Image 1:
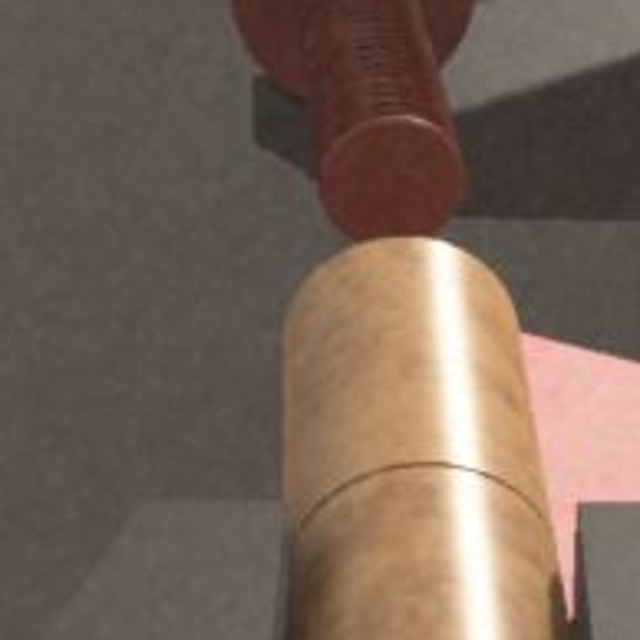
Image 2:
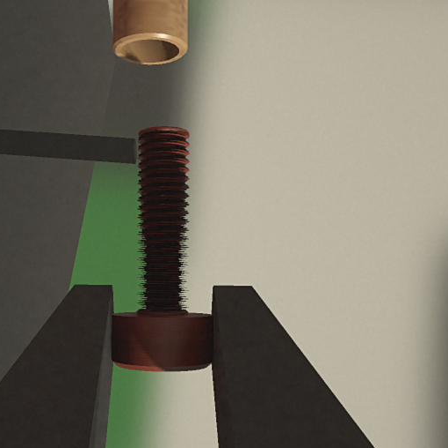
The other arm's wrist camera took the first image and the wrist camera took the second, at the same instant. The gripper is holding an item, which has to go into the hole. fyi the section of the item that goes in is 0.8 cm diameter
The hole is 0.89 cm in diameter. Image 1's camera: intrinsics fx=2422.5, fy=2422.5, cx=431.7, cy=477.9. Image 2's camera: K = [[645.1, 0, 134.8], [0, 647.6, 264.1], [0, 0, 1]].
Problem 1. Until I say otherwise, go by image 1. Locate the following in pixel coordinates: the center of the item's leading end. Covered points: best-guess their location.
(392, 186)
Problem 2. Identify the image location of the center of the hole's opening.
(401, 338)
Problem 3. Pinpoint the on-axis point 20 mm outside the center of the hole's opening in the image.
(385, 160)
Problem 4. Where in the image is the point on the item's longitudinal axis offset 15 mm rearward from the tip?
(369, 71)
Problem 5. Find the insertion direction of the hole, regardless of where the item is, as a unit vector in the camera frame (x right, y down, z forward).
[0.06, 0.54, -0.84]
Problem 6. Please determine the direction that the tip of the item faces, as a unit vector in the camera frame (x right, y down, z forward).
[0.10, 0.54, -0.84]
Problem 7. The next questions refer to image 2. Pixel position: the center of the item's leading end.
(163, 131)
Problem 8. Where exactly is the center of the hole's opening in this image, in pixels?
(150, 51)
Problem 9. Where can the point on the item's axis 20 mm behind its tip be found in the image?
(162, 265)
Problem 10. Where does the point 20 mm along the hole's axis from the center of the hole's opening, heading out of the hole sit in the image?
(149, 182)
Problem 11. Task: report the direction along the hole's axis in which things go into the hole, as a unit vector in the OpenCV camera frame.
[0.01, -1.00, 0.07]
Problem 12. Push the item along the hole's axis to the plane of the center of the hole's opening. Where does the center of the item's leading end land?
(164, 51)
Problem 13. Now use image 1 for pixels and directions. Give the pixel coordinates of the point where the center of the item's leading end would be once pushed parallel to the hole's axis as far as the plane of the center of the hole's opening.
(403, 299)
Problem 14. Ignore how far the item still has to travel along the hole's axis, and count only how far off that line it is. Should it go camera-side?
No.
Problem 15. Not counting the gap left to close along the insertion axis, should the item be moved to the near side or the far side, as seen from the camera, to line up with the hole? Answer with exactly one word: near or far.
far
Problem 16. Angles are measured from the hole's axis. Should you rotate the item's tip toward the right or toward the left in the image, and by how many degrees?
Toward the left, 3°
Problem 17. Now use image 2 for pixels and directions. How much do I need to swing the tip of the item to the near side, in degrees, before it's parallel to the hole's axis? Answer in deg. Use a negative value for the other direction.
-3
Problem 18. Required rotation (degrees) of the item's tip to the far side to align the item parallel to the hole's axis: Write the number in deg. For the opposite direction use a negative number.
3
